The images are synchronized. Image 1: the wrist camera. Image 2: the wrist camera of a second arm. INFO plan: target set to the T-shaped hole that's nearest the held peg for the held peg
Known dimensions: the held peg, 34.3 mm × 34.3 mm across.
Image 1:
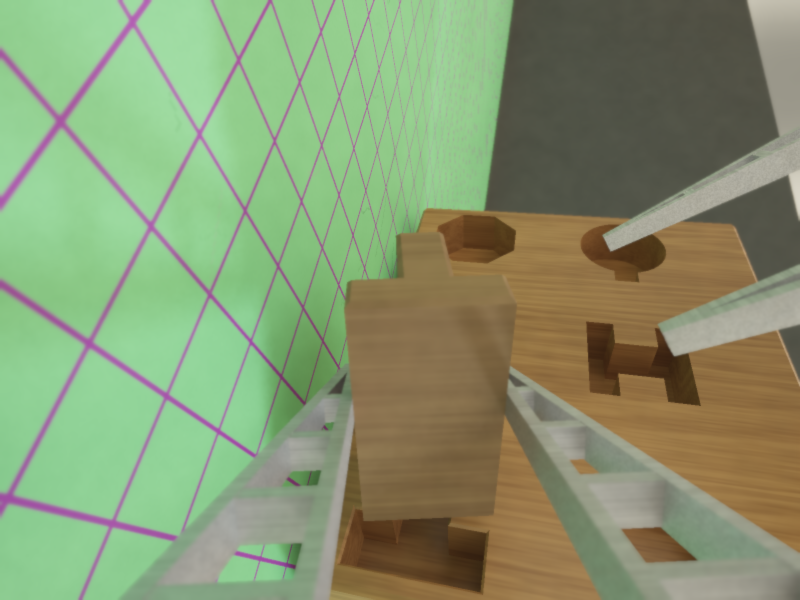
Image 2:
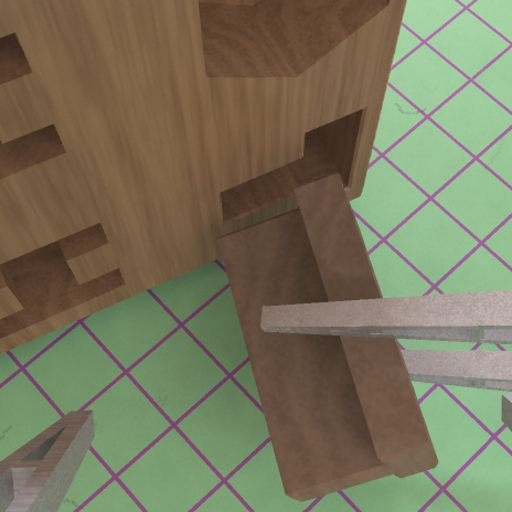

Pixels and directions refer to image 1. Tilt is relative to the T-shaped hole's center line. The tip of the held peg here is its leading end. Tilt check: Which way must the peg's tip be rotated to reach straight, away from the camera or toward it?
The tip must be rotated 11° away from the camera.
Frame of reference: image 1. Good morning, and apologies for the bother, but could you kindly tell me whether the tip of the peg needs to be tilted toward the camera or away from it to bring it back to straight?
Away
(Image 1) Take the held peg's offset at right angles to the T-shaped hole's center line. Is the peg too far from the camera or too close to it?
Too far from the camera, by 6.4 mm.
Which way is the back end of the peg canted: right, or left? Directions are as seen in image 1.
It's canted right.
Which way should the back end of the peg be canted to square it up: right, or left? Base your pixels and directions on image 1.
It should be canted left.
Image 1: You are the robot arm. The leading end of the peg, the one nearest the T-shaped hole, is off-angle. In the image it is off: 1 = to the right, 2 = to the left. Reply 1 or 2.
2
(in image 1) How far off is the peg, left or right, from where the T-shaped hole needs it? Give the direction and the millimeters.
1.8 mm right
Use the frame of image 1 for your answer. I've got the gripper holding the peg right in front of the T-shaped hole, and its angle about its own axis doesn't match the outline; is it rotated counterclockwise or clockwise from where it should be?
It's rotated 15° counterclockwise from where it should be.
